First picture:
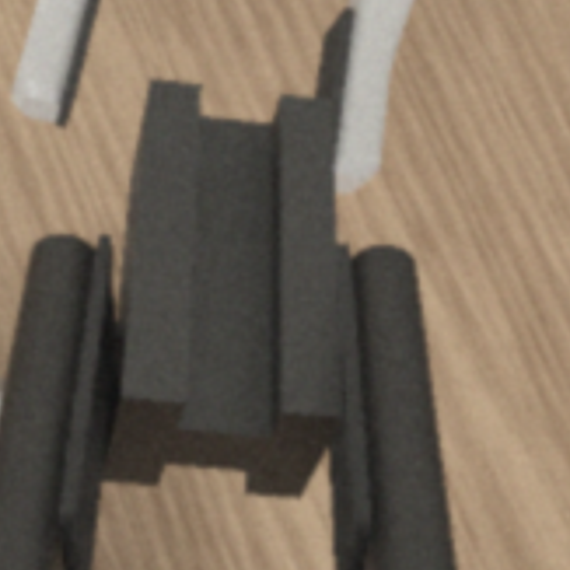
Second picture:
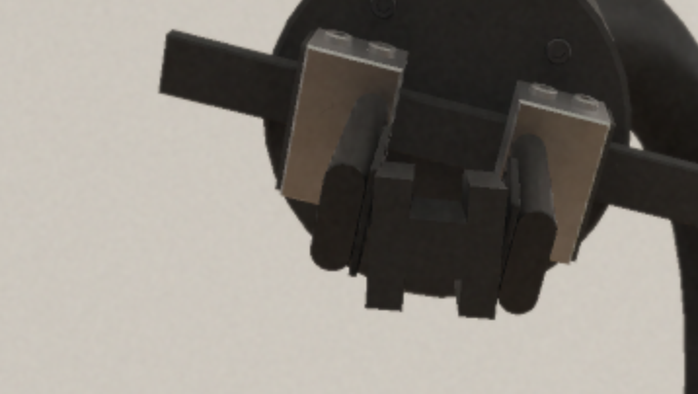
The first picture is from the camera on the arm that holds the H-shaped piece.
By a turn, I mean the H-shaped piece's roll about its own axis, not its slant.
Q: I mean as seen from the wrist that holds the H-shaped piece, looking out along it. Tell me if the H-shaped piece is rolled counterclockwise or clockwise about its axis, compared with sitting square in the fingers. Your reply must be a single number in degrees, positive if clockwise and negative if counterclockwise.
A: 8
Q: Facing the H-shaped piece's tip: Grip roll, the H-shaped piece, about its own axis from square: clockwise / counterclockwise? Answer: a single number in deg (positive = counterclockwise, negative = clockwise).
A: 8
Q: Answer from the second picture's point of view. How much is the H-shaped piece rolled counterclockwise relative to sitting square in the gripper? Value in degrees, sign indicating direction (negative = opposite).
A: 8
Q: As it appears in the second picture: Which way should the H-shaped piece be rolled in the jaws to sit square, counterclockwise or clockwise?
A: Clockwise
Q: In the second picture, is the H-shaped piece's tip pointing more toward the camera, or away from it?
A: Toward
